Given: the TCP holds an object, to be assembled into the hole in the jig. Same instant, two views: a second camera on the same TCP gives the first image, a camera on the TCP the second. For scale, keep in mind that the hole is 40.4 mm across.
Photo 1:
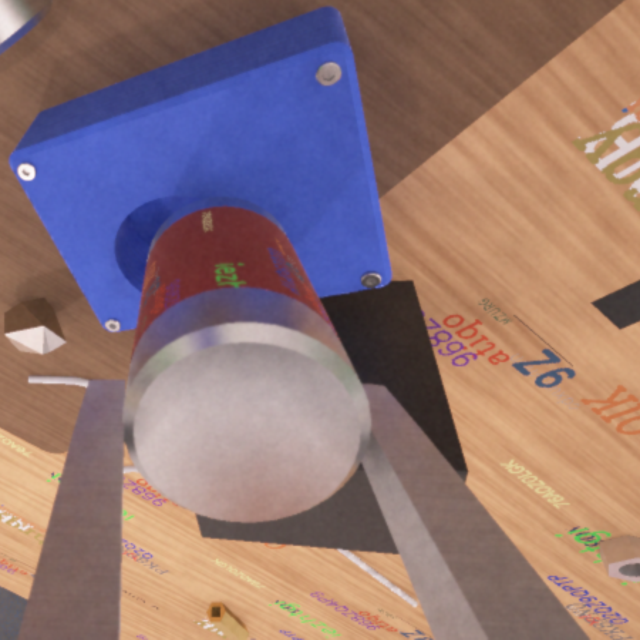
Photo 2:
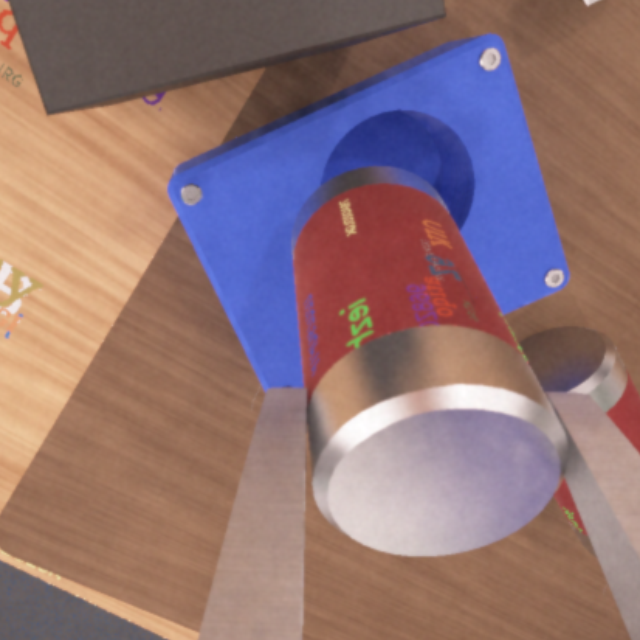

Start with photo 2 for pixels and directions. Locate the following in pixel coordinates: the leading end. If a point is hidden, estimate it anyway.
[369, 235]

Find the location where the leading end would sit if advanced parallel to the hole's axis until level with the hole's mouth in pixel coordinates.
[357, 224]

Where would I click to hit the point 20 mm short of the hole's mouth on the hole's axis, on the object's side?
[423, 206]

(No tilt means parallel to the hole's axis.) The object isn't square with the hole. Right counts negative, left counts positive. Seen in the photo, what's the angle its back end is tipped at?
4.2°

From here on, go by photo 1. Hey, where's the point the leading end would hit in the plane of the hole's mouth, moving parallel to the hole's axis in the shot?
[220, 236]

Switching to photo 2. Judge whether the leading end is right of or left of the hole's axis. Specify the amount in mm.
left, 10.2 mm

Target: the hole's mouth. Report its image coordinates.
[398, 192]

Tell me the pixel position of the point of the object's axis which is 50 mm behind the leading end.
[411, 381]

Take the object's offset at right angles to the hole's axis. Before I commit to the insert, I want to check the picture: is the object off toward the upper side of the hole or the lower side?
It's off toward the lower side in the picture.

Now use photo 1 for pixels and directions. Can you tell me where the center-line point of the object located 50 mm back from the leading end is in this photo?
[232, 361]

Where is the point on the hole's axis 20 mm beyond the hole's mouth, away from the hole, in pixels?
[174, 301]

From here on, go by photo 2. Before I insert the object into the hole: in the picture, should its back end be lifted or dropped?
Lifted

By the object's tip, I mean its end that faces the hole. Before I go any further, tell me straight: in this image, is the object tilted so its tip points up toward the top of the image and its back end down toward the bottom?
Yes

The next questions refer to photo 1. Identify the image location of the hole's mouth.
[182, 255]

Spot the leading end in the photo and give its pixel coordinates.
[218, 263]

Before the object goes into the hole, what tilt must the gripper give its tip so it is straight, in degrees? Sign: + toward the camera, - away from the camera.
+17.6°

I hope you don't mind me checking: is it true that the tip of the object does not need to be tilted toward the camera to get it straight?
No

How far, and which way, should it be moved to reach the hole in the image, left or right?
10.1 mm left

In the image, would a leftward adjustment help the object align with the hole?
Yes

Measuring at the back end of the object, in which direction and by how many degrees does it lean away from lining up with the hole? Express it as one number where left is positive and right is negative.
-4.0°

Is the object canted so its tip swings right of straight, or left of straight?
Left
